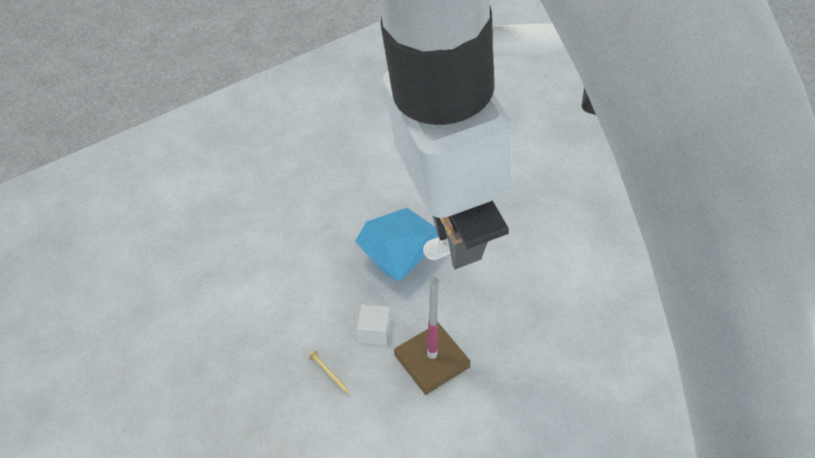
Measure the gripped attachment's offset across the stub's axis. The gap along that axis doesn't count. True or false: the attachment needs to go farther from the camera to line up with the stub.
False
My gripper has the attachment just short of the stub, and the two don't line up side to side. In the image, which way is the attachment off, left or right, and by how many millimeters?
Left, 1.6 mm
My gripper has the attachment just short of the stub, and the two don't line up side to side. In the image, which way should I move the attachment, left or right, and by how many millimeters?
Right, 1.6 mm
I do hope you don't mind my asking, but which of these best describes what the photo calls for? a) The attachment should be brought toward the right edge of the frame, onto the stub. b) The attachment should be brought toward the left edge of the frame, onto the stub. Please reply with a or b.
a
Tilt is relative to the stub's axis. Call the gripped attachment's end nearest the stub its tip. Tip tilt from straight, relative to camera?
32° away from the camera.
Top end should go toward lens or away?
away
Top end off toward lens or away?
toward
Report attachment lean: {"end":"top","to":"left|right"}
{"end":"top","to":"right"}
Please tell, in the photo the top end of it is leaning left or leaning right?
right
